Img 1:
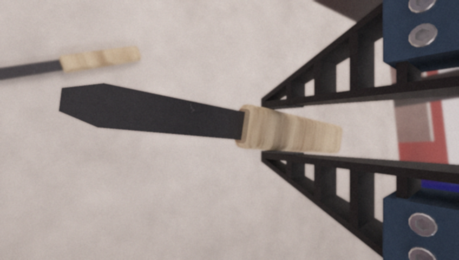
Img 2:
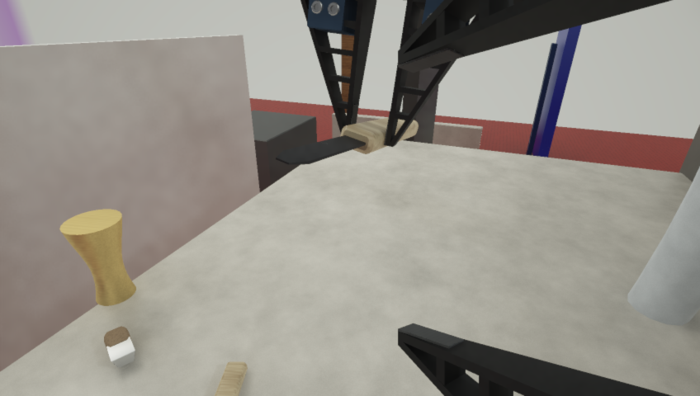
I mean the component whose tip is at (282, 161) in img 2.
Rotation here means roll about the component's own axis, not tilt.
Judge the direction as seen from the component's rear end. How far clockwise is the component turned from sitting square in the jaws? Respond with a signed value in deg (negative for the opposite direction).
-6
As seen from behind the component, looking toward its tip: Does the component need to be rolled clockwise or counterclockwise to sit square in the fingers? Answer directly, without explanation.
clockwise
